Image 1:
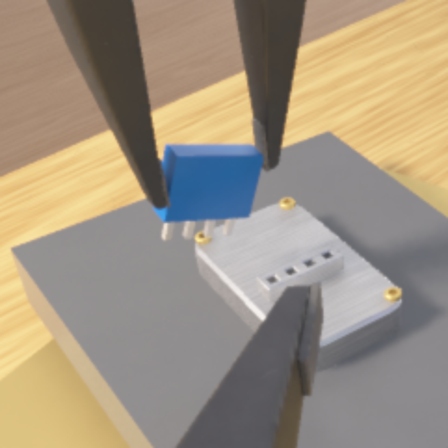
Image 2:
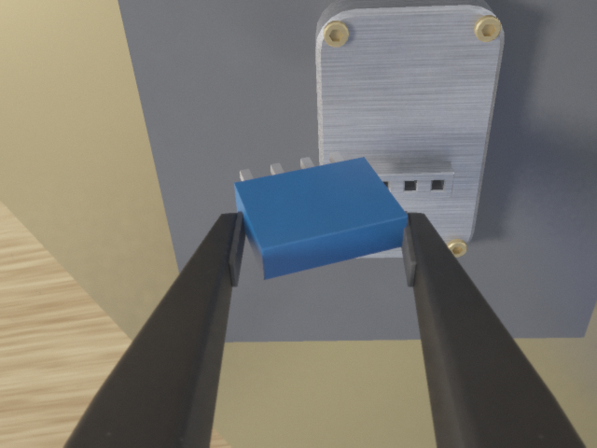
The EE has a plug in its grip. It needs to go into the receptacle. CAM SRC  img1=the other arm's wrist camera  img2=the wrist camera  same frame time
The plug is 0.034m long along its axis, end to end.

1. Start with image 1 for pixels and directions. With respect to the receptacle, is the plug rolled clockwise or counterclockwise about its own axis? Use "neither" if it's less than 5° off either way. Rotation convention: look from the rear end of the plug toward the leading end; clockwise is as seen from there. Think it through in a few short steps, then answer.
Across its leading end, its midline runs from x=163, y=238 to x=230, y=233
Matched to the receptacle, that would run from x=163, y=239 to x=229, y=233
So it's rolled about 1° clockwise
Answer: neither
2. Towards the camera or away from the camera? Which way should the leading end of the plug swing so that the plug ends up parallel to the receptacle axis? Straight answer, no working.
away
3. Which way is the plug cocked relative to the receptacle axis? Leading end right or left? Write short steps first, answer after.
Leading end at x=197, y=236
30 mm back along its center line: x=213, y=160
If it were straight, that would be at x=184, y=164
The difference has a component of 29.2 px right
At about 3.03 px/mm, that's 29.2 / 3.03 = 9.6 mm
Its rear end leans asin(9.6 / 30) = 19° that way, so its leading end points left
Answer: left
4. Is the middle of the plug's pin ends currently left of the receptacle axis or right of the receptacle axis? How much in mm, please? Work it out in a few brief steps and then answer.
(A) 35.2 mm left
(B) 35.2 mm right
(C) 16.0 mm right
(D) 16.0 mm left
Leading end at x=197, y=236, receptacle at x=300, y=266
Gap along the axis ≈ 16.4 mm
Pushed straight in, it lands at x=204, y=271
Its miss has a component of 96.5 px left
Scale that way ≈ 2.74 px/mm
Offset = 96.5 / 2.74 = 35.2 mm
Answer: A
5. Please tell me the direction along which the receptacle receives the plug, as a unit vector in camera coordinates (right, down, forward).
[-0.01, 0.76, 0.65]
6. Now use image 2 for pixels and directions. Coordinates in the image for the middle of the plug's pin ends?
x=289, y=164
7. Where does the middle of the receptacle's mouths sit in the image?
x=397, y=187
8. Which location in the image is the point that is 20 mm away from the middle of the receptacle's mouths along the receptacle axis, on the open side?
x=404, y=228
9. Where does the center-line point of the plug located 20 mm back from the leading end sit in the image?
x=315, y=209
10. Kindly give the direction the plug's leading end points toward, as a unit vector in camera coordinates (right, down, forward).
[-0.32, -0.60, 0.74]
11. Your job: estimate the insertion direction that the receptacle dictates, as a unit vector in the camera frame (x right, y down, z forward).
[0.02, -0.60, 0.80]
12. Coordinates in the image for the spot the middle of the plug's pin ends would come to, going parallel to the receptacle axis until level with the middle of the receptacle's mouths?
x=292, y=133
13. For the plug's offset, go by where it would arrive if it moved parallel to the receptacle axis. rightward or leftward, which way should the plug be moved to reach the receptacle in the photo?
rightward
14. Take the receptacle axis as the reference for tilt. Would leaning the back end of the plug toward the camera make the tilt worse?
No
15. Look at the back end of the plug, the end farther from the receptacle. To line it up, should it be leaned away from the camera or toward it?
Toward it
